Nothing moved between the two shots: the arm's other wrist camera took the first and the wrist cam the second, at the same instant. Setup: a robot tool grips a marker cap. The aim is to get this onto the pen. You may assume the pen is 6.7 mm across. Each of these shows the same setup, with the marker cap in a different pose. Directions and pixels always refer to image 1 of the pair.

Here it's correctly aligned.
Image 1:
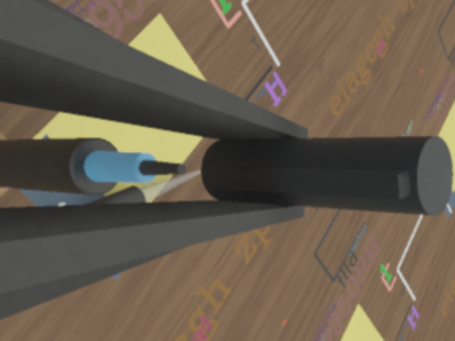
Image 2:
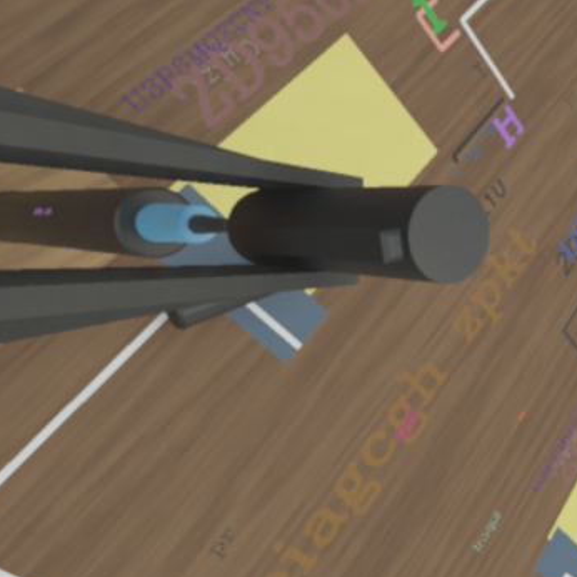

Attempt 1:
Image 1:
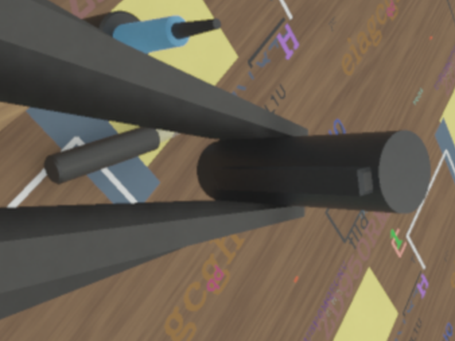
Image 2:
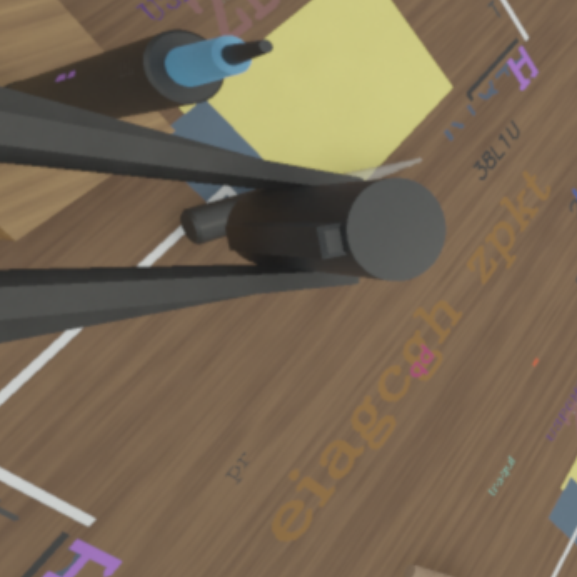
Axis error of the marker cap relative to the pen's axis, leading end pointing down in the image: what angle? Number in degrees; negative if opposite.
2

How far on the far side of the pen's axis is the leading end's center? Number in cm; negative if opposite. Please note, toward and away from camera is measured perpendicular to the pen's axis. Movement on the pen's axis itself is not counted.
-0.54
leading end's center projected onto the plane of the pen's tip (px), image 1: (210, 170)
